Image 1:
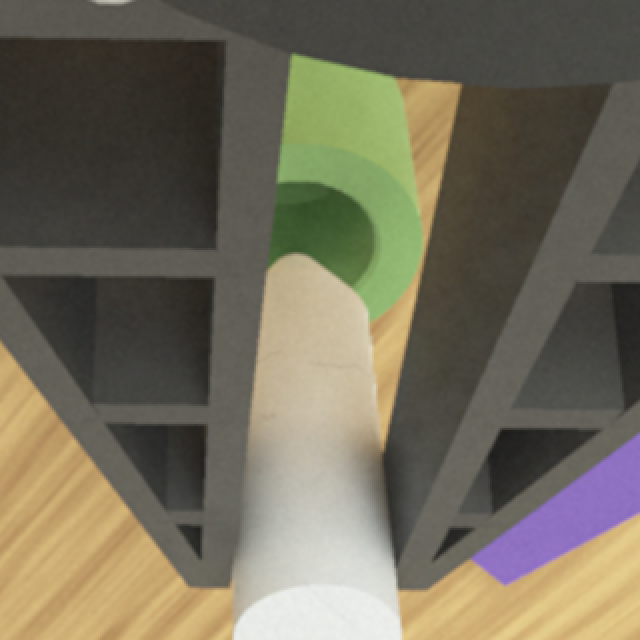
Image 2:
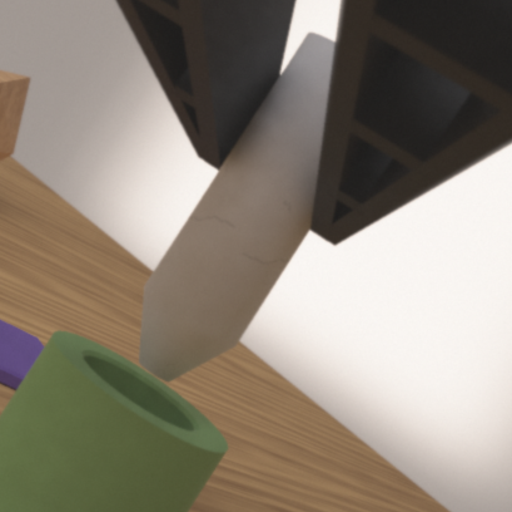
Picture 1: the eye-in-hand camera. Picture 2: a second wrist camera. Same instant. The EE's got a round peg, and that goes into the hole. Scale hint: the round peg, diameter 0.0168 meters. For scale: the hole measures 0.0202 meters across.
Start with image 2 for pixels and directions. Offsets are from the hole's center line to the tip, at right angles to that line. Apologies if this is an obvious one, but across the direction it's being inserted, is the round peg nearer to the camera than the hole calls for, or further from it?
further
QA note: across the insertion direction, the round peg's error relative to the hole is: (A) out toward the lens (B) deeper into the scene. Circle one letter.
B
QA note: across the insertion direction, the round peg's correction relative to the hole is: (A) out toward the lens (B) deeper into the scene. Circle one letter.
A
